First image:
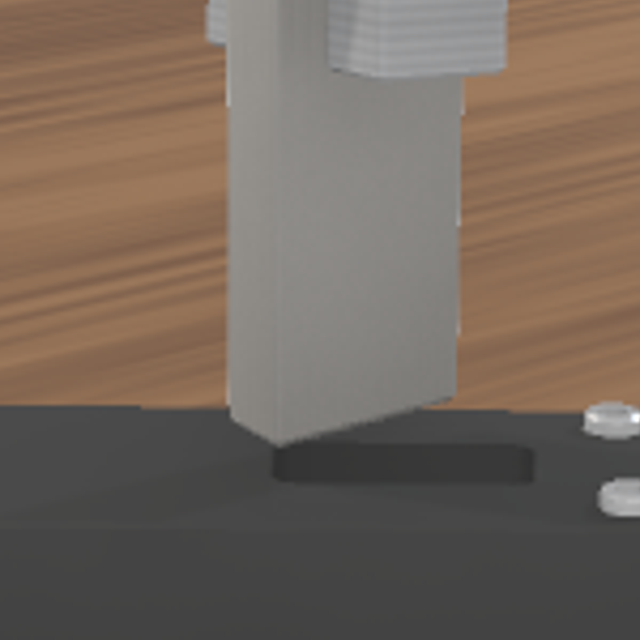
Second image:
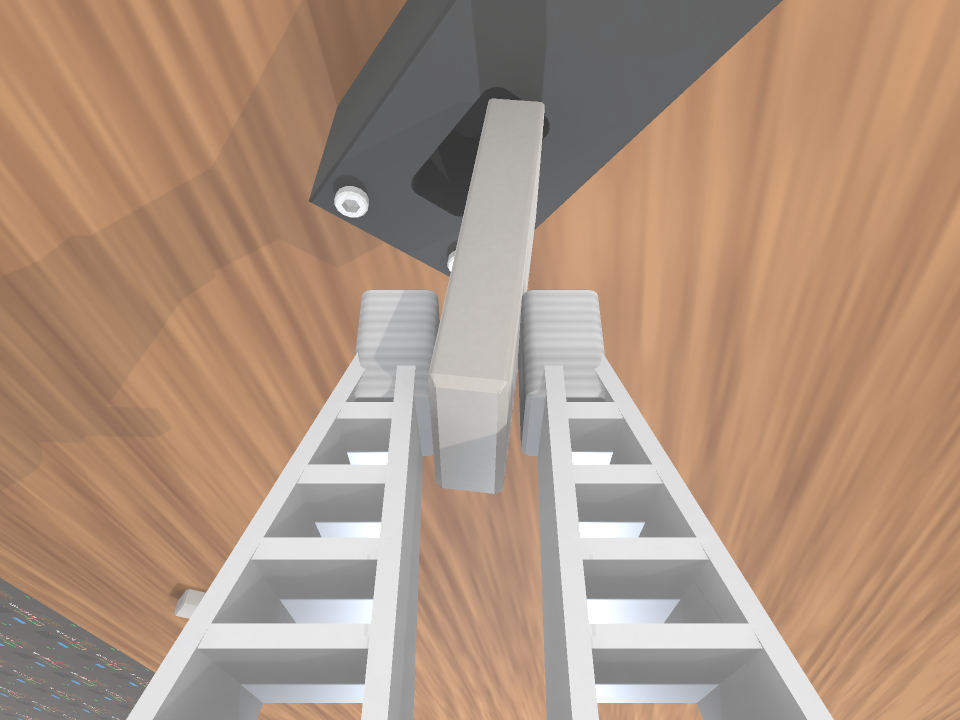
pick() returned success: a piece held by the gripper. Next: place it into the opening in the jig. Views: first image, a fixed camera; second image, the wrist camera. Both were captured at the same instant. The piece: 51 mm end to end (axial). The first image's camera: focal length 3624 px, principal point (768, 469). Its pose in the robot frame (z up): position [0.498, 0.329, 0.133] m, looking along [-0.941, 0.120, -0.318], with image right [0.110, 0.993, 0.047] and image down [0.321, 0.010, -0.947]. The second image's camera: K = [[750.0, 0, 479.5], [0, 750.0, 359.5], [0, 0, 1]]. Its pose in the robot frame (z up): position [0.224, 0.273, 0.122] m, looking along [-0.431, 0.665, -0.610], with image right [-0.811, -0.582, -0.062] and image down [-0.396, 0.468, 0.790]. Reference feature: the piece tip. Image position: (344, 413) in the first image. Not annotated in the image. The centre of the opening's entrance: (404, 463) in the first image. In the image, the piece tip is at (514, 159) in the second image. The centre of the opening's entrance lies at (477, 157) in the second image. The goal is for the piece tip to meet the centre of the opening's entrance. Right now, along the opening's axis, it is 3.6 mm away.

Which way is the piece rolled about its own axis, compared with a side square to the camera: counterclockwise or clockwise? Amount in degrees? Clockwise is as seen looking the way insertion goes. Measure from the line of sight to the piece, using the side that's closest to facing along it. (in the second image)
Counterclockwise, 6 degrees
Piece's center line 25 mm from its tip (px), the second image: (495, 274)
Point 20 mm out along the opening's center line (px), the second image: (468, 248)
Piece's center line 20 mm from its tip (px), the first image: (345, 204)
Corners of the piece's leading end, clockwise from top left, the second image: (494, 100), (539, 103), (531, 211), (491, 208)
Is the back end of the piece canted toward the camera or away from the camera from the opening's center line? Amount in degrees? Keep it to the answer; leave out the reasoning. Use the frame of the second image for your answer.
Toward, 3 degrees
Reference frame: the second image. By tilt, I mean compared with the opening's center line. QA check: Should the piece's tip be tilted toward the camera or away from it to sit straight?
The tip should be tilted 3° toward the camera.
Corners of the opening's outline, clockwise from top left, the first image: (271, 441), (534, 444), (541, 485), (269, 483)
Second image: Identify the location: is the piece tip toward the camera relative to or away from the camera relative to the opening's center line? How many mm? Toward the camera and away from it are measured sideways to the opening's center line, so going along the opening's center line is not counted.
Toward, 2.9 mm
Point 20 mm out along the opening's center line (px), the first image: (408, 249)
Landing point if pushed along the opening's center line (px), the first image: (343, 452)
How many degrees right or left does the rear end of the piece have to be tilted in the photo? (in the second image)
4° right.
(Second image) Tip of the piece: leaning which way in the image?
Right
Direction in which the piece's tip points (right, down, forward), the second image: [0.12, -0.75, 0.65]
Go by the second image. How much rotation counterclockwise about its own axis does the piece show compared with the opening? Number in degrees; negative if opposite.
36
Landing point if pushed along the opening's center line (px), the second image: (515, 144)
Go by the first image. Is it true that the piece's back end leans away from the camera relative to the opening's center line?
No
